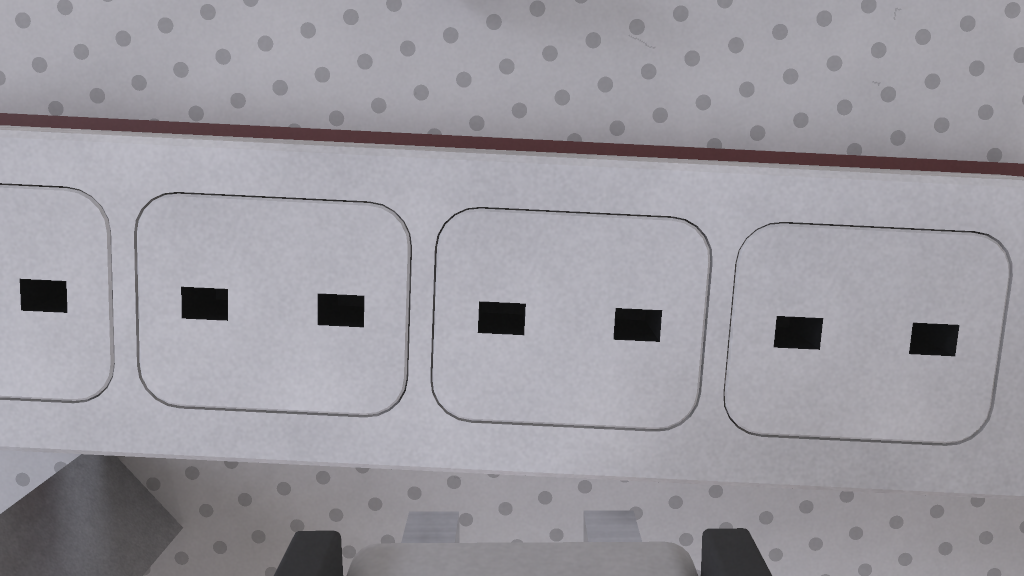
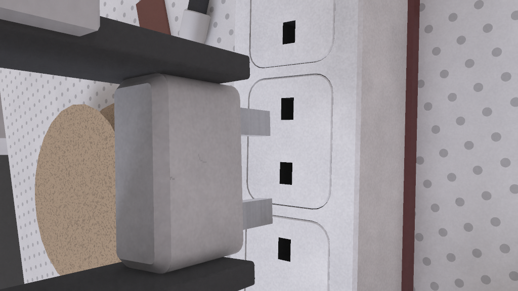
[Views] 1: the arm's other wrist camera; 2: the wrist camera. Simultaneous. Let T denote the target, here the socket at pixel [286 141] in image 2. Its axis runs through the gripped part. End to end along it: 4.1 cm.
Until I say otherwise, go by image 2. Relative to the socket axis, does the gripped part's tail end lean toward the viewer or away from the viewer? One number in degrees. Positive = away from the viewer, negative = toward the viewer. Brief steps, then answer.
Leading end at (266, 167)
30 mm back along its center line: (178, 171)
If it were straight, that would be at (173, 171)
The difference has a component of 4.3 px toward the viewer
At about 3.21 px/mm, that's 4.3 / 3.21 = 1.3 mm
Its tail end leans asin(1.3 / 30) = 2° that way, so its leading end points away from the viewer
Answer: -2
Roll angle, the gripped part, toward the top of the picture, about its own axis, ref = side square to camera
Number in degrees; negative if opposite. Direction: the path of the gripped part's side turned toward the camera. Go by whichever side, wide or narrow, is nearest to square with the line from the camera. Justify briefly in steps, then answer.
Across its leading end, its midline runs from (264, 111) to (267, 222)
Square to the camera, that would run from (263, 112) to (268, 222)
So it's rolled about 2° toward the bottom of the picture
Answer: -2
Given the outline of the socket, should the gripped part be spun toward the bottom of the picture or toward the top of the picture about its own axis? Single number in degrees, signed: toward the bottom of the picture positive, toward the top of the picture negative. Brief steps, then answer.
Across its leading end, its midline runs from (264, 111) to (267, 222)
Matched to the socket, that would run from (267, 111) to (264, 222)
So it's rolled about 3° toward the top of the picture
Answer: 3
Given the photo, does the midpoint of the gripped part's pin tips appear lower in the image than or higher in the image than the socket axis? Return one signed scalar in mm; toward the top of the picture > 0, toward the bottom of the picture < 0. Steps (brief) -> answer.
Leading end at (266, 167), socket at (286, 141)
Gap along the axis ≈ 34.8 mm
Pushed straight in, it lands at (335, 164)
Its miss has a component of 23.2 px toward the bottom of the picture
Scale that way ≈ 3.05 px/mm
Offset = 23.2 / 3.05 = 7.6 mm
Answer: -7.6
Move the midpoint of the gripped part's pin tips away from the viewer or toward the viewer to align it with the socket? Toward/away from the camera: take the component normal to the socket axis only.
away
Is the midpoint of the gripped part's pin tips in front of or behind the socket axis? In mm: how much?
in front, 19.0 mm
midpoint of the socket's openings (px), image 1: (569, 321)
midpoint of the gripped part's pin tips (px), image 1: (521, 523)
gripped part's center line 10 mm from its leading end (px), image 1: (521, 564)
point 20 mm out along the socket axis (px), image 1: (577, 351)
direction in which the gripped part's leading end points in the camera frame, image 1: [0.01, -0.21, 0.98]
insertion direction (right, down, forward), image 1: [0.01, -0.17, 0.99]
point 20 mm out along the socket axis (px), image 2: (248, 139)
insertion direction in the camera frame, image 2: [0.64, 0.01, 0.77]
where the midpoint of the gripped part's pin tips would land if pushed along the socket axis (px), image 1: (520, 433)
